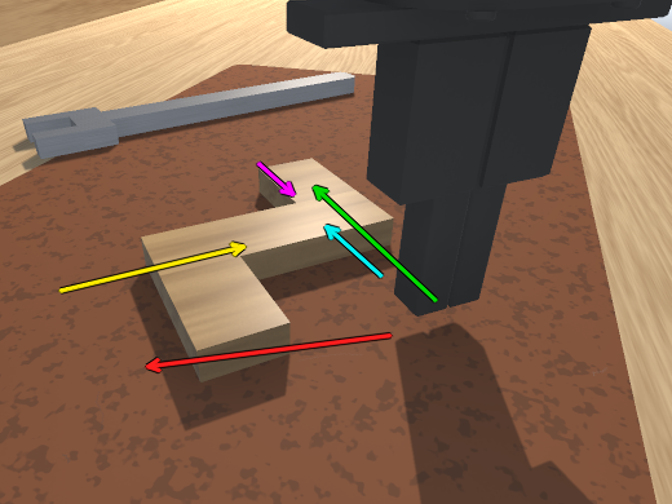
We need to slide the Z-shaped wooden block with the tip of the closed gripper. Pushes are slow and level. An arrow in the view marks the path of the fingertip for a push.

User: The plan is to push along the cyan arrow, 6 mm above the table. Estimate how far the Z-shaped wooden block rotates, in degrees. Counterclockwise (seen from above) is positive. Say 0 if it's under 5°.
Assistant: 15
